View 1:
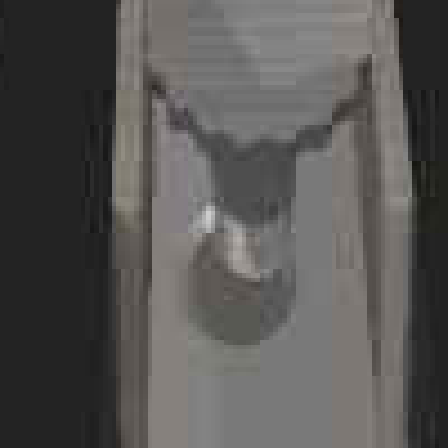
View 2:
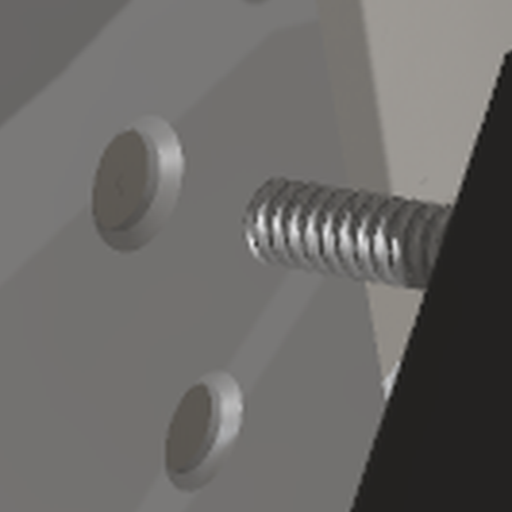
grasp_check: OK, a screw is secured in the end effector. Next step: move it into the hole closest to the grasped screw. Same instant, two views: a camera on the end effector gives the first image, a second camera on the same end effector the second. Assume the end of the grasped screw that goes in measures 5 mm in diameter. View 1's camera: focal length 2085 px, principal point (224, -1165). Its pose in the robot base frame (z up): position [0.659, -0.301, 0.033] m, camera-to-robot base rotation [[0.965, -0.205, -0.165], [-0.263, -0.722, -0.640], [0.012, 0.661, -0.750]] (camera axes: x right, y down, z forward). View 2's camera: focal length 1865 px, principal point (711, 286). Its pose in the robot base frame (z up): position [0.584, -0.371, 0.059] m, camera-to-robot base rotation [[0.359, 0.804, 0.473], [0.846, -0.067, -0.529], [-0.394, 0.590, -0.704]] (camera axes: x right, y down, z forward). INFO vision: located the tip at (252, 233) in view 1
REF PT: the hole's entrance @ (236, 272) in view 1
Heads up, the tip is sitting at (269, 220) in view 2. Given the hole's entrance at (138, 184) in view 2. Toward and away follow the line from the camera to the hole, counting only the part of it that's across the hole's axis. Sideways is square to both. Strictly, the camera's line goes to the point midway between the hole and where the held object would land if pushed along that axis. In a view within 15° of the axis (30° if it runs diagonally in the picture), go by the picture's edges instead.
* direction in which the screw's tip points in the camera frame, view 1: [0.00, 0.75, 0.66]
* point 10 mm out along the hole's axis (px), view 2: (285, 223)
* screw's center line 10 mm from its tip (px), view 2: (421, 245)
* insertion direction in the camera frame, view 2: [-0.92, -0.24, 0.31]
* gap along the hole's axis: 9.1 mm
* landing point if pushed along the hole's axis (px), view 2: (135, 184)
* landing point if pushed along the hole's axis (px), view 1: (234, 276)

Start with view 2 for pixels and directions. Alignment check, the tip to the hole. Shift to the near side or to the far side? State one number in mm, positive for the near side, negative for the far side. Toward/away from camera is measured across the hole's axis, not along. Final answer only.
-0.3

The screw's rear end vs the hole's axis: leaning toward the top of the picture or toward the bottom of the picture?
up
